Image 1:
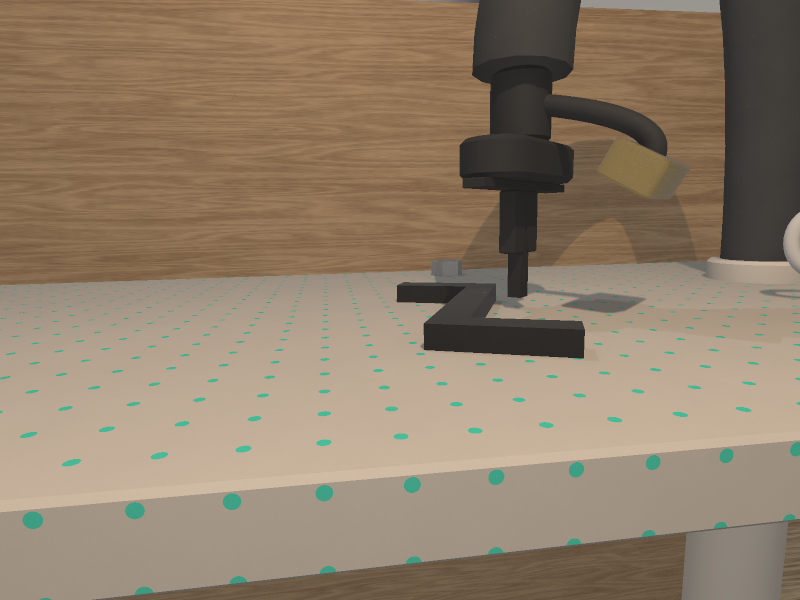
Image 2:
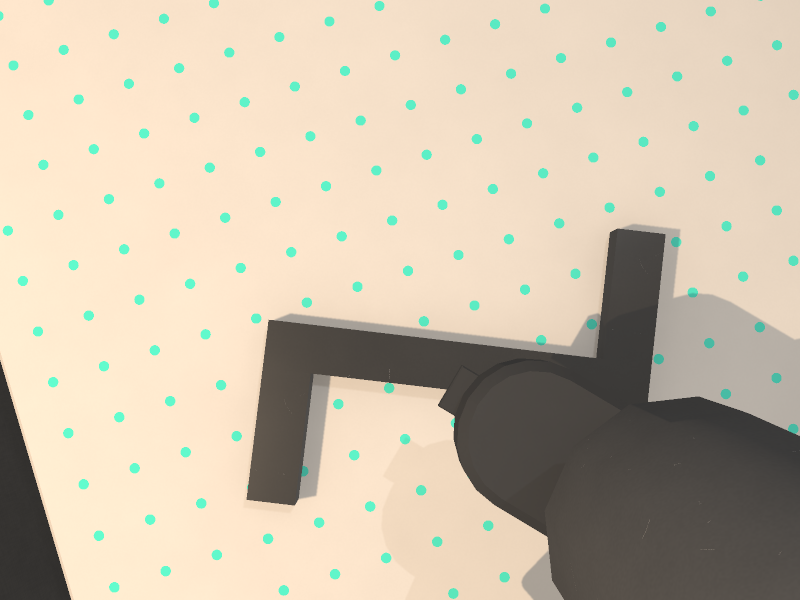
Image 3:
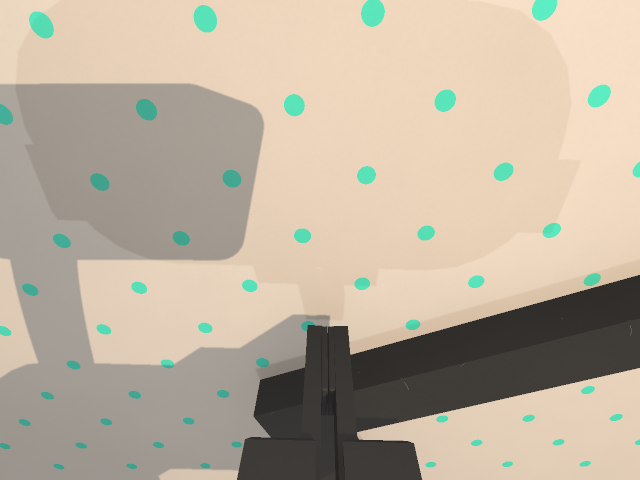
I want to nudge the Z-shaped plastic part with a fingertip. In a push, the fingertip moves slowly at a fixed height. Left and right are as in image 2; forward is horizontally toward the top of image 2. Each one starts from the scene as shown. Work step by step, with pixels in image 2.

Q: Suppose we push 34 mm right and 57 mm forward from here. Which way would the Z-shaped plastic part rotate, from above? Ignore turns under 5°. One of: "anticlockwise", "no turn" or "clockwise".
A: Center of mass: (456, 365)
Path: (561, 446) to (639, 312)
Looking along the push, its line passes 56 mm right of the center of mass.
Pushing on the right turns it counterclockwise.
Answer: anticlockwise

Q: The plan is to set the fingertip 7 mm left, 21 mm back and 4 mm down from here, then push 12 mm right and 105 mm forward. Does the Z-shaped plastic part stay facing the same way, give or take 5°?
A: Center of mass: (456, 365)
Path: (543, 493) to (569, 253)
Looking along the push, its line passes 44 mm right of the center of mass.
Pushing on the right turns it counterclockwise.
Answer: No.
